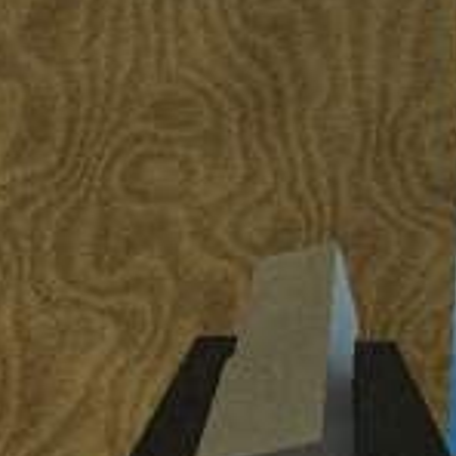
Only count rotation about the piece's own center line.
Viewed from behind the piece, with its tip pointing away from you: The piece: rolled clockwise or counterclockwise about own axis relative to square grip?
Counterclockwise
